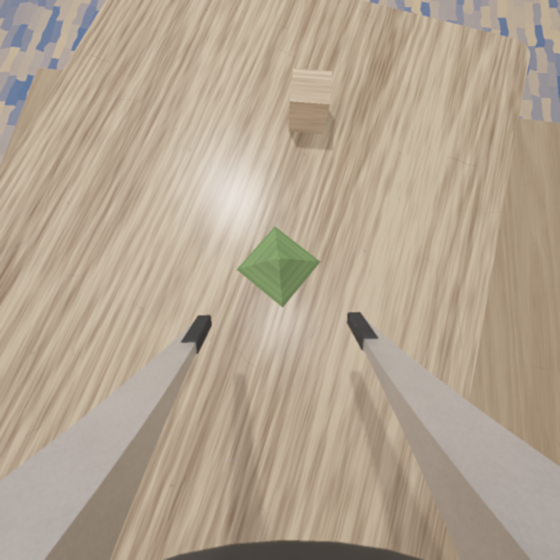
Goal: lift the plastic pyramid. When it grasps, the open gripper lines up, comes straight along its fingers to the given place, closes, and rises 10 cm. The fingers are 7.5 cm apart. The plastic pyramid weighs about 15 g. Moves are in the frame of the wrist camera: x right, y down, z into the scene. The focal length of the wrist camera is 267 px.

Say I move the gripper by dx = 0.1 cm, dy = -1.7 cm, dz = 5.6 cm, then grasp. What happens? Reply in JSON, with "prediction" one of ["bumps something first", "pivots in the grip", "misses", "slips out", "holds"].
{"prediction": "slips out"}
